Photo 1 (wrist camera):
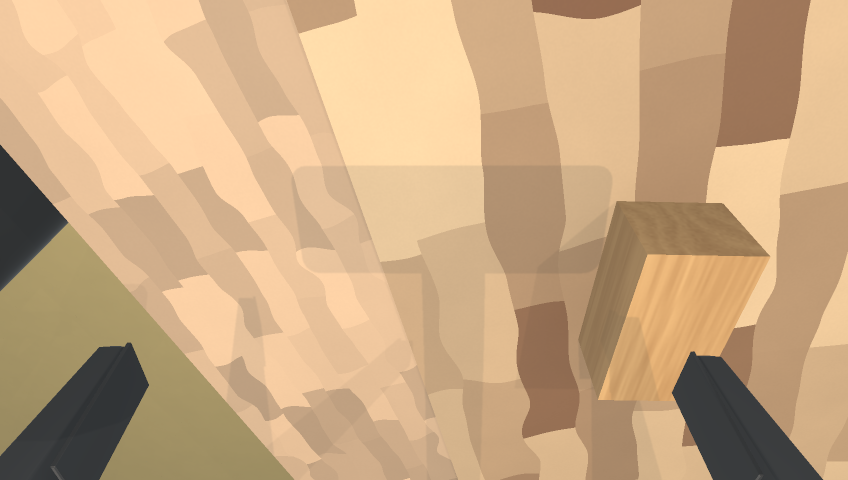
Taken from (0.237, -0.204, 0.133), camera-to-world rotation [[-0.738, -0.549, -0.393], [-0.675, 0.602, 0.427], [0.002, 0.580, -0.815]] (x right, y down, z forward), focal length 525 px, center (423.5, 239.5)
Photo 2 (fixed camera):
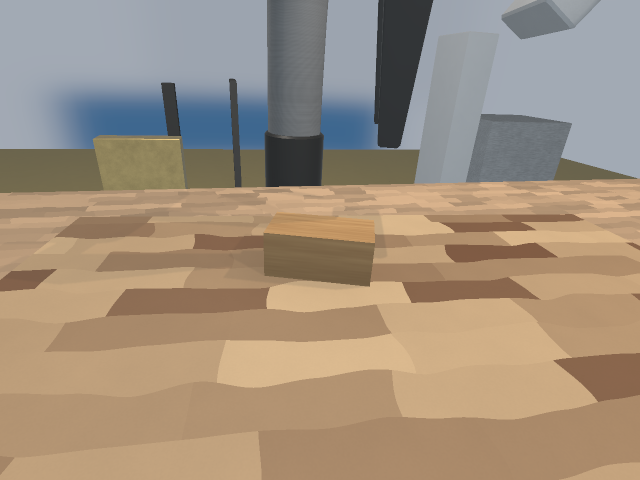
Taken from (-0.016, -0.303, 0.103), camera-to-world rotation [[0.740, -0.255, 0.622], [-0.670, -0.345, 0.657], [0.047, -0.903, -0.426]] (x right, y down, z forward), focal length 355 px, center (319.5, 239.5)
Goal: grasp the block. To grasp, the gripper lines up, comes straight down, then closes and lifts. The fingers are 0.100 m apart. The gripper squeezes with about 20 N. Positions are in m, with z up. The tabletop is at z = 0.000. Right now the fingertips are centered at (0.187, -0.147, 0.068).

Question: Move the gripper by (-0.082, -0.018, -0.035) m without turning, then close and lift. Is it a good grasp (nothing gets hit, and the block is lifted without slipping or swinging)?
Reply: No

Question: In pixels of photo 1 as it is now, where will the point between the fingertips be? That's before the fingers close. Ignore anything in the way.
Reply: (669, 371)

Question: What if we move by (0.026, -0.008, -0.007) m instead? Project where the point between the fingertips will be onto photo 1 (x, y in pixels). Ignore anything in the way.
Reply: (330, 243)

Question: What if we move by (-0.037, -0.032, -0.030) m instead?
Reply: (624, 274)
